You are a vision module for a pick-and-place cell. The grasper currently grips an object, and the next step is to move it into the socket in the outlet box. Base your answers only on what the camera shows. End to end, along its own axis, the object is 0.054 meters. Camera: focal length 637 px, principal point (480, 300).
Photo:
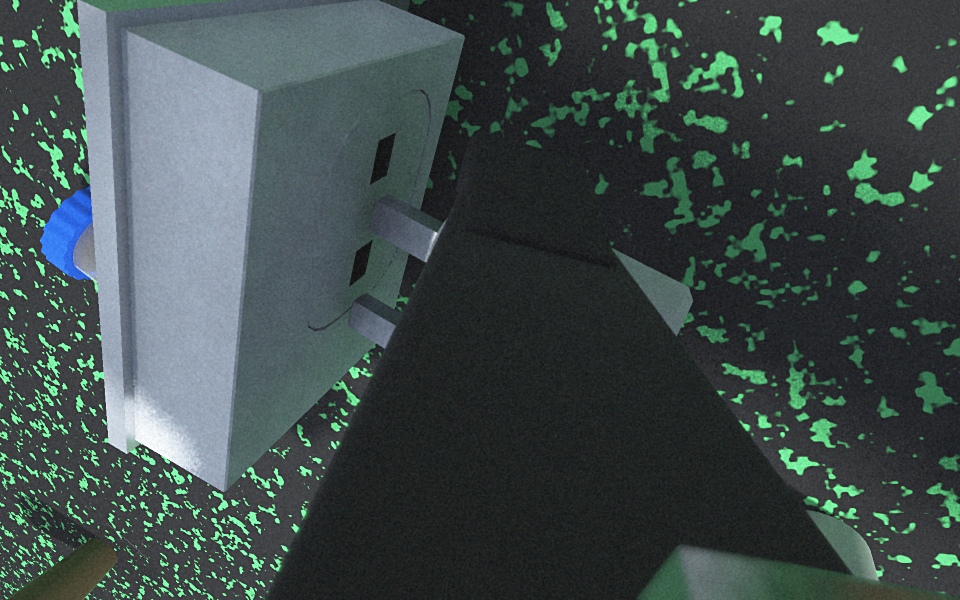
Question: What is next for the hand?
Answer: Swing the object's tail end 3° toward the top of the picture and 4° to the far side, pivoting on its tip. Shift the object 8 mm toward the top of the picture and 3 mm to the near side. Then guide it straight in.
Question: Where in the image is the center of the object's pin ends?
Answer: (365, 262)
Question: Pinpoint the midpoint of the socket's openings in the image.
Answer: (371, 213)
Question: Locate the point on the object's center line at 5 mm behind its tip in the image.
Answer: (387, 274)
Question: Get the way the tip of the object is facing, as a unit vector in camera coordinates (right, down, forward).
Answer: [-0.85, -0.47, 0.24]
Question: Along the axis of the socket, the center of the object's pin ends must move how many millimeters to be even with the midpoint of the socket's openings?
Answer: 2 mm
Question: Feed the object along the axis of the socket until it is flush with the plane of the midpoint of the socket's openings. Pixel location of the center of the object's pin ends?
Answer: (357, 258)
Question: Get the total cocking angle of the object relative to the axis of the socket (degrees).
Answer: 5°
